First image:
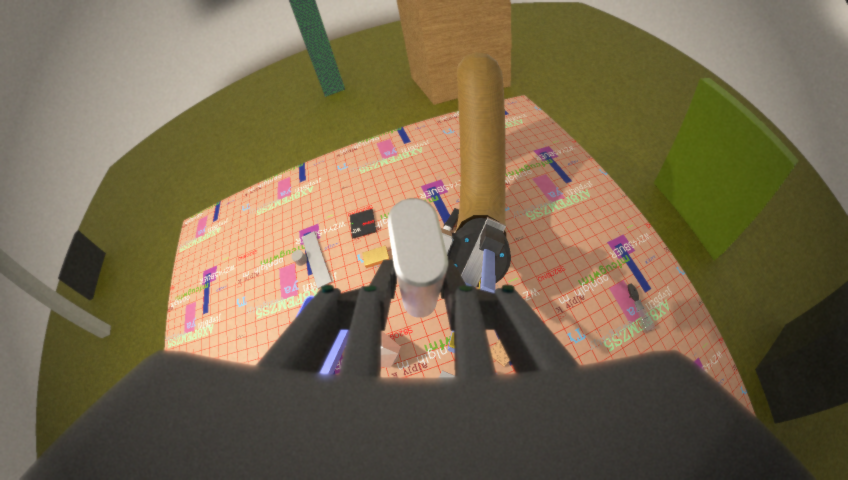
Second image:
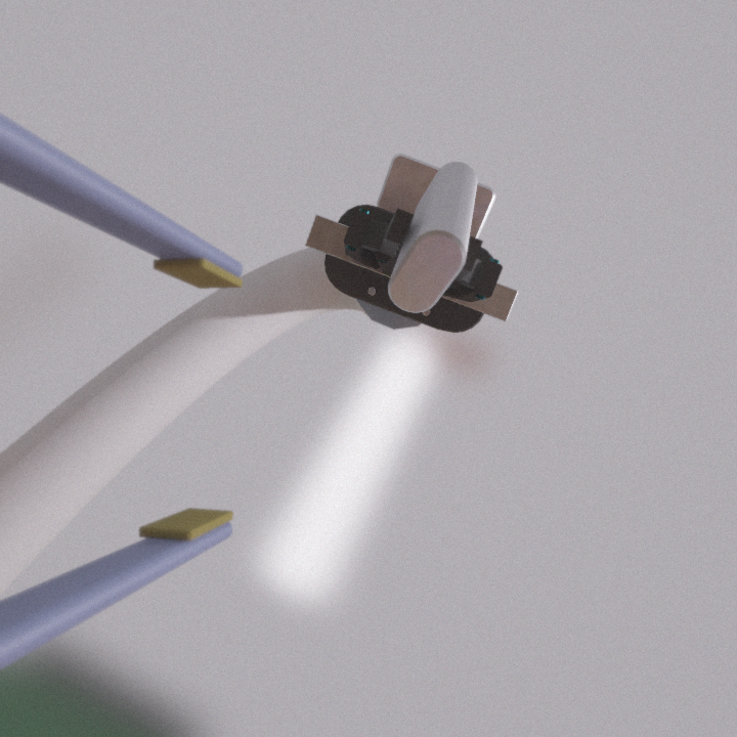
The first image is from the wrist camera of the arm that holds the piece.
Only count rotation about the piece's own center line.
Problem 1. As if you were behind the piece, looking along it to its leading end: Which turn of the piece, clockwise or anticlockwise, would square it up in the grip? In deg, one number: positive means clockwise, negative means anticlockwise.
+10

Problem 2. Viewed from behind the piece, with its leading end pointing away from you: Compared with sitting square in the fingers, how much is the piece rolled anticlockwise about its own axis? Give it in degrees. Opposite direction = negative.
+10

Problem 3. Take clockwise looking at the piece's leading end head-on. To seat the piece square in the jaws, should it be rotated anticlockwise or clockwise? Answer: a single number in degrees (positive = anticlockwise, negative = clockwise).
+10

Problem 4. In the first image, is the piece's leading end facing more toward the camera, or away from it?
Away

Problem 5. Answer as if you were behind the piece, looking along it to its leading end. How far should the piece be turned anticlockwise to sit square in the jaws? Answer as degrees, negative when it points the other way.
-10
